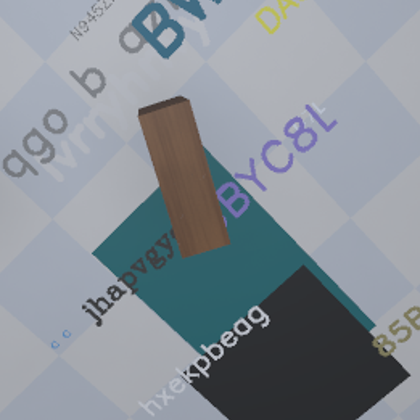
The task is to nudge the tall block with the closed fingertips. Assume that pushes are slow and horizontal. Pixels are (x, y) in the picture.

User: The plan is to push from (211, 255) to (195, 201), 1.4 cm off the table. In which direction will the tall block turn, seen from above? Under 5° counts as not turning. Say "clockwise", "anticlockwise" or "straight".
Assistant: straight
